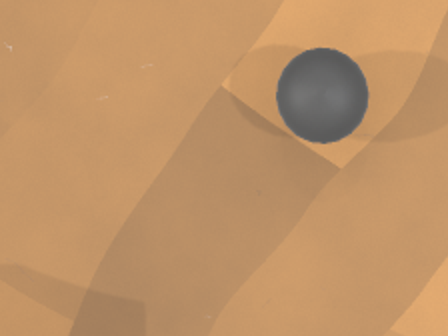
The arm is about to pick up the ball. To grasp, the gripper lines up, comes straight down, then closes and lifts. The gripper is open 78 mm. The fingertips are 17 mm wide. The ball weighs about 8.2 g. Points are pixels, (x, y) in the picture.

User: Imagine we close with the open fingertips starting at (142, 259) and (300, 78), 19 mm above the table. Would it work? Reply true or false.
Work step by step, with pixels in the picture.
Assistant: Way in: a finger hits the ball at (317, 85).
Answer: false
